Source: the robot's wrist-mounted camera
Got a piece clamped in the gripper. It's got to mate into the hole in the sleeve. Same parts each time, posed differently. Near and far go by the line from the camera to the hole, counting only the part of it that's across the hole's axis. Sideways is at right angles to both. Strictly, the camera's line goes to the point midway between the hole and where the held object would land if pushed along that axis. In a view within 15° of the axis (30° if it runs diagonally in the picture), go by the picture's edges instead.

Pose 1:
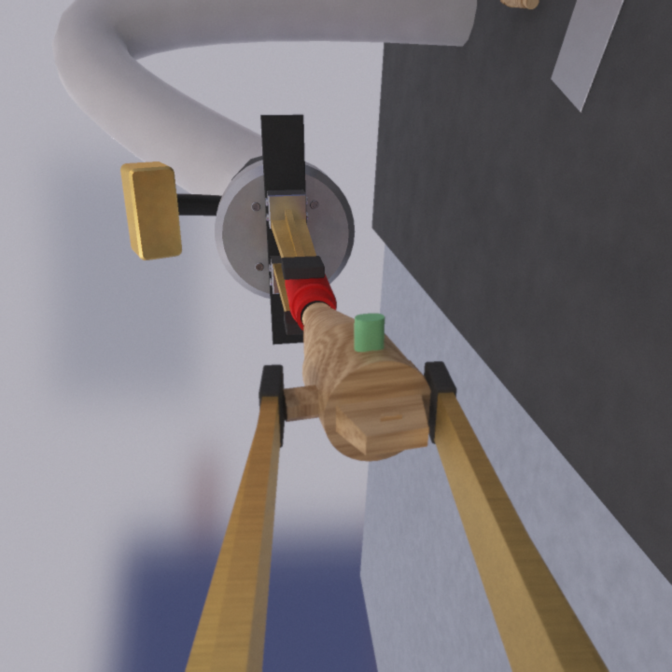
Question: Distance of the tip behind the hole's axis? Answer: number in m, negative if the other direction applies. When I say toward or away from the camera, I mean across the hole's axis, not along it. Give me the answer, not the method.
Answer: -0.0028
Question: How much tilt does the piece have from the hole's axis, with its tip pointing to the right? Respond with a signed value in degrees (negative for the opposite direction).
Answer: -6
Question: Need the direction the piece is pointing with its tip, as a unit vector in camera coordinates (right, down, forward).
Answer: [-0.25, -0.37, 0.89]

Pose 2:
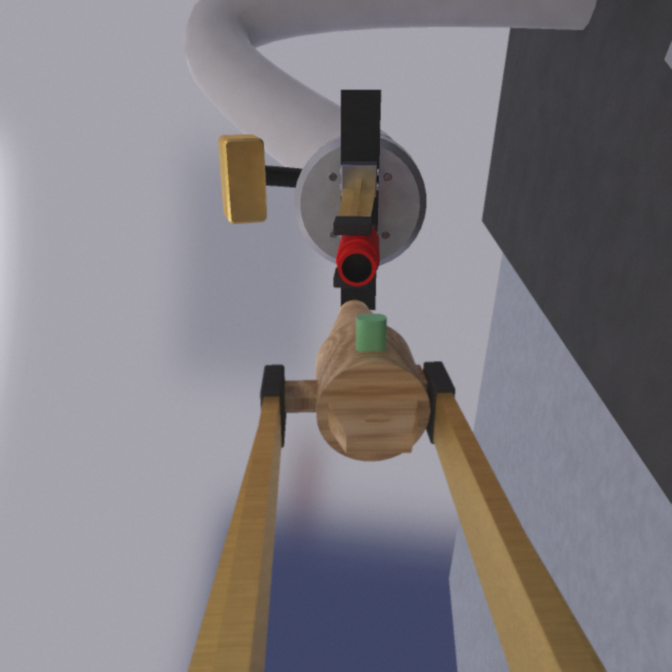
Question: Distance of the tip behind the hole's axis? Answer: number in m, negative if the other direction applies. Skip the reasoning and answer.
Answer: 0.0077
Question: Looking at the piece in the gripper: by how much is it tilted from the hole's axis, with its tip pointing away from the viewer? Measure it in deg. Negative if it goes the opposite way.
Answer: 1
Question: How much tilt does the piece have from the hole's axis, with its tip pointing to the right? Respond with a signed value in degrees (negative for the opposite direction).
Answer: -6
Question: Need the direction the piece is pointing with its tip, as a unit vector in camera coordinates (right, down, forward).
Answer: [-0.04, -0.39, 0.92]

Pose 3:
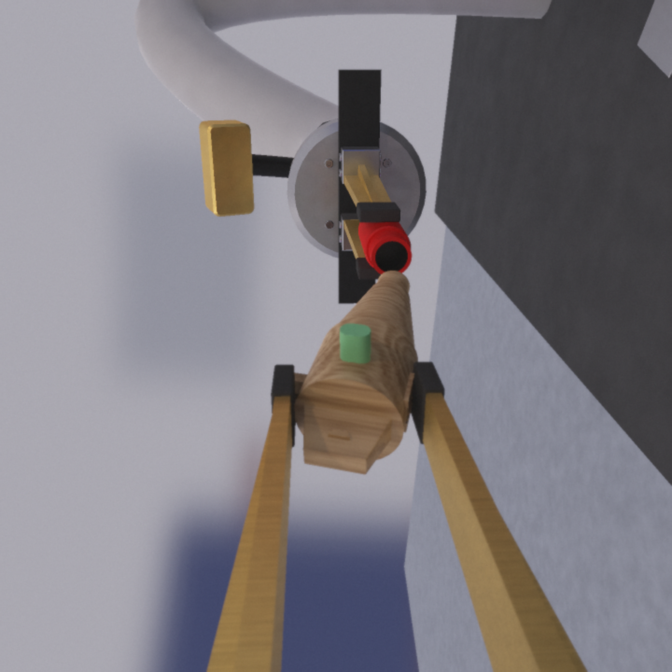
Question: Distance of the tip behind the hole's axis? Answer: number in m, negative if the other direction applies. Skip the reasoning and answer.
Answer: 0.0030
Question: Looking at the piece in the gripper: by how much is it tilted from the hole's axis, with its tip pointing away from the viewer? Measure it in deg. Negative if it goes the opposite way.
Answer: -4
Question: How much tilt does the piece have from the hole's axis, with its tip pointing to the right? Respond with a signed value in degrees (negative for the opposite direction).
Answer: 20
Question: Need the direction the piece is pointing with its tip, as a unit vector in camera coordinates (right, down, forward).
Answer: [0.25, -0.57, 0.78]

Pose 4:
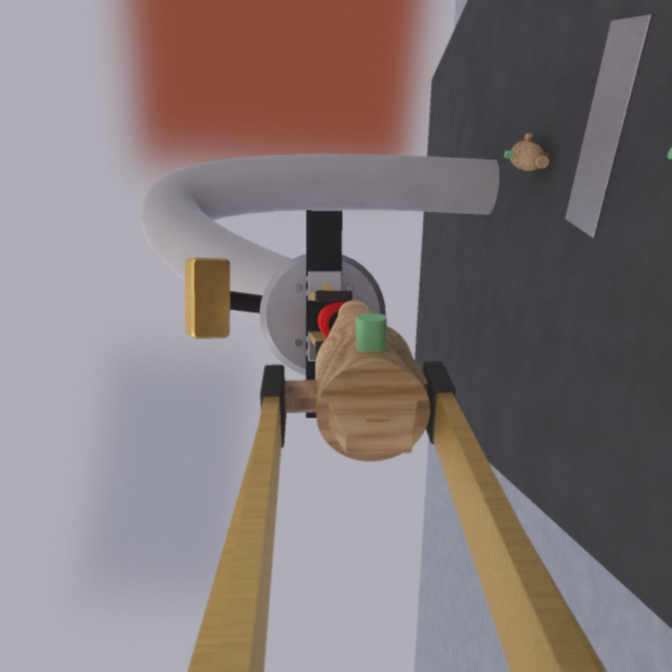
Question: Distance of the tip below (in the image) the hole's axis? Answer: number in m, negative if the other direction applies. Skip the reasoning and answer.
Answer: -0.0050
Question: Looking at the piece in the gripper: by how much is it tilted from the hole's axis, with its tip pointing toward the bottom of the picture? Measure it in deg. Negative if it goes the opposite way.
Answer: -19
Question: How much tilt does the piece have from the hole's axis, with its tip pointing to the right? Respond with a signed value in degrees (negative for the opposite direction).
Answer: 1
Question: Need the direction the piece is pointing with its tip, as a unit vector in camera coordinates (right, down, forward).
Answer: [-0.04, -0.39, 0.92]

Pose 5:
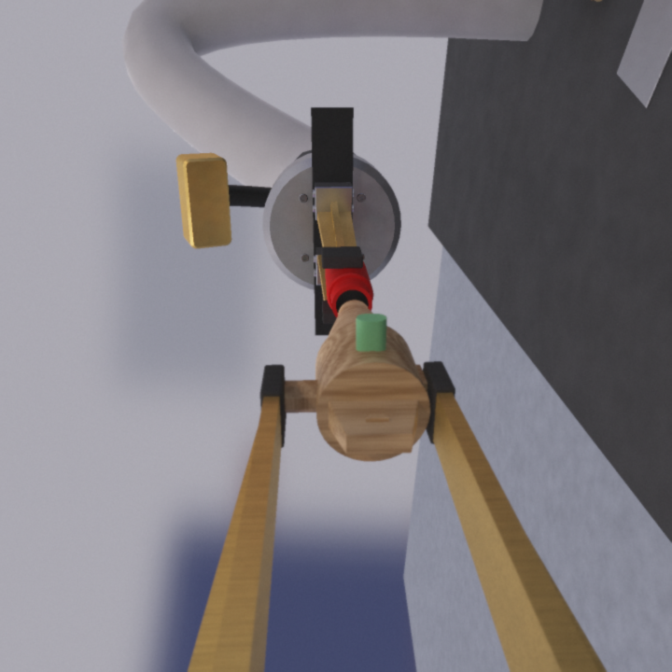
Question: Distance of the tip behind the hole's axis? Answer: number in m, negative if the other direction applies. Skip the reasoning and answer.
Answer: 0.0000
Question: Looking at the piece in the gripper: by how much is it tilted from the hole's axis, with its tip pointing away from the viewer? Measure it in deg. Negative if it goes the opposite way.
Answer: 0
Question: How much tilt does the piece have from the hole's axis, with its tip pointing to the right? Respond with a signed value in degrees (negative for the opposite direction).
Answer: 0
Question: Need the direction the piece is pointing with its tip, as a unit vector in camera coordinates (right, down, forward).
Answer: [-0.04, -0.39, 0.92]

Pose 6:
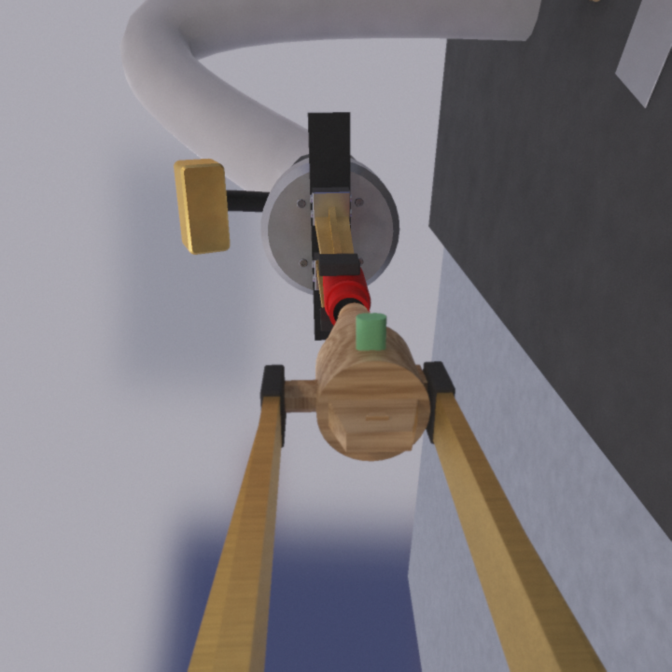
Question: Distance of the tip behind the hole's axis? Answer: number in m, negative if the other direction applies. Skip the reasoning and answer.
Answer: -0.0010
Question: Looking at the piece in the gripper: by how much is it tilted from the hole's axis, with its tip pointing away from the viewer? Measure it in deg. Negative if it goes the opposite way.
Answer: 1
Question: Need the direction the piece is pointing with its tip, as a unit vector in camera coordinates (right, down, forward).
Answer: [-0.04, -0.37, 0.93]
